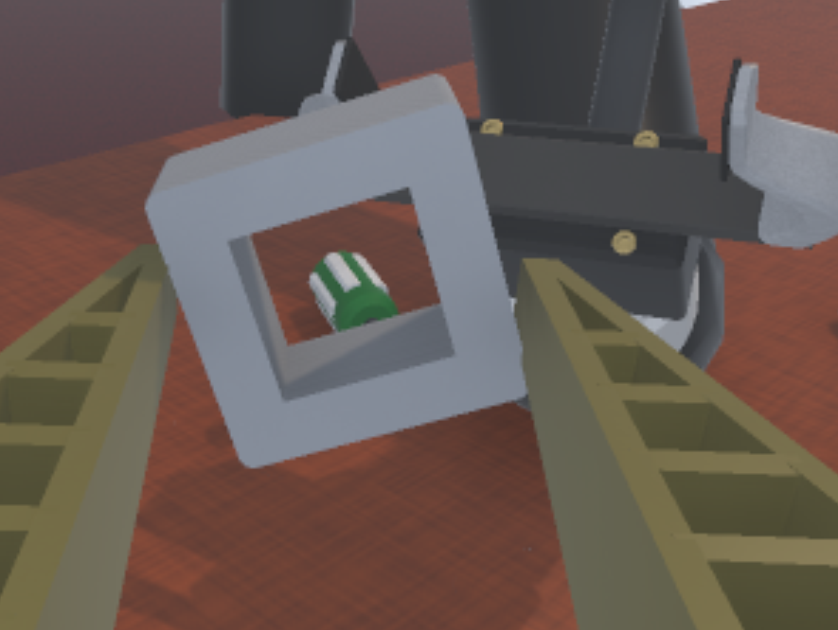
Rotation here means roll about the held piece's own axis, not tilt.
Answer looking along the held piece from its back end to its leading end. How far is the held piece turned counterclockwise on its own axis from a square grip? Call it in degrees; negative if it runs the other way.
19.2

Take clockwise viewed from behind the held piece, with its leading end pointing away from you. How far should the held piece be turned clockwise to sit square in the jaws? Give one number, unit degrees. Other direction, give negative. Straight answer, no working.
19.2
